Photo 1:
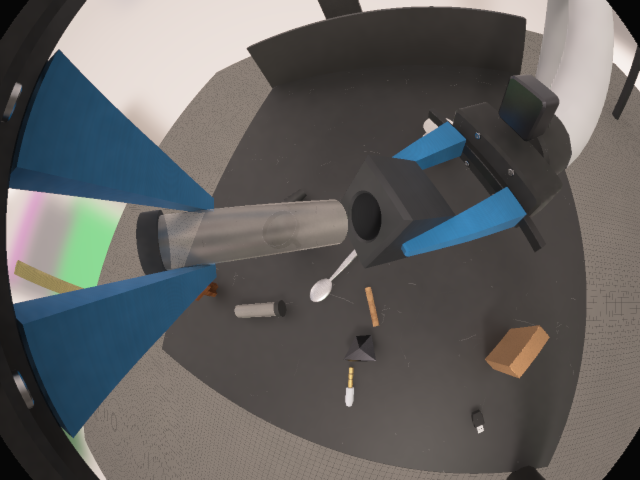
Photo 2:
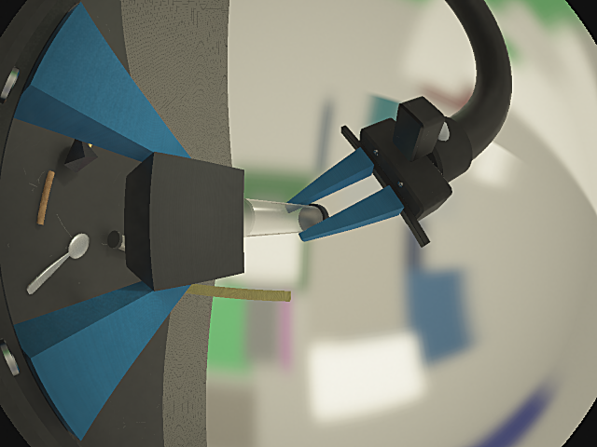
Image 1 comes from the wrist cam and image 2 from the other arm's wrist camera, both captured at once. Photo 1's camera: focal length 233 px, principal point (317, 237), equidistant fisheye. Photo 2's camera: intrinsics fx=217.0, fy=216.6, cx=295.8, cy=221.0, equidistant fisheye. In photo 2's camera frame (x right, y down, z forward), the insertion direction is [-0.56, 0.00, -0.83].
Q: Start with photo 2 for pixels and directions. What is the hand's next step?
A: It's lined up and straight, so slide it straight in.
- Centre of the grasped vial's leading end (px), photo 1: (336, 221)
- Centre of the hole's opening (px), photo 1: (363, 216)
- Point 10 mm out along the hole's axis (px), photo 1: (348, 218)
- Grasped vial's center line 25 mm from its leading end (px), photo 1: (288, 227)
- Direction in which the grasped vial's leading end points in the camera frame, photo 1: [0.88, -0.12, 0.45]
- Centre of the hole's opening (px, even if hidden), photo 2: (215, 219)
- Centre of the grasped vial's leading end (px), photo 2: (239, 217)
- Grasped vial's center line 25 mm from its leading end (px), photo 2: (269, 218)
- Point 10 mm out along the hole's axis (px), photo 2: (230, 219)
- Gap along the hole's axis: 0.0172 m
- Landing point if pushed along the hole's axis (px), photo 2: (214, 217)
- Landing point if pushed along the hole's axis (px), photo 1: (363, 219)
